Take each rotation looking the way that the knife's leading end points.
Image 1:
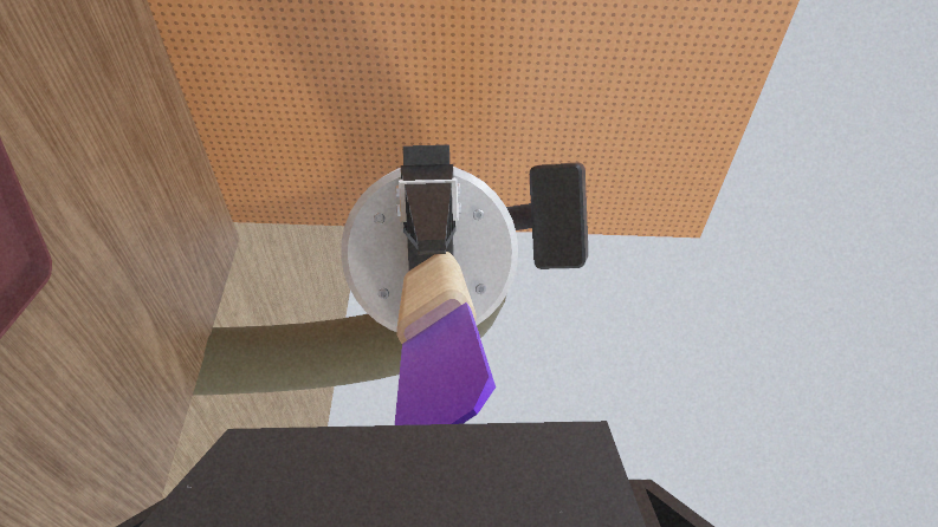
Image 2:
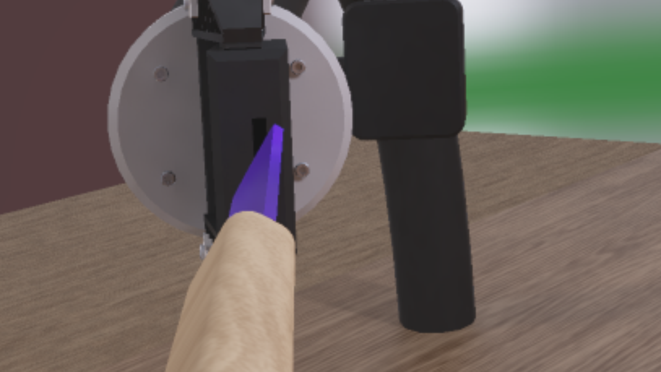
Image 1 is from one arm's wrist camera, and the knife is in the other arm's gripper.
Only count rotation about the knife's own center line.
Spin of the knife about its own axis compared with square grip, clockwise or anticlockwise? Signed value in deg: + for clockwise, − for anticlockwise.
31
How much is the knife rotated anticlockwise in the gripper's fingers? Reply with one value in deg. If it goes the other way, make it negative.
-31
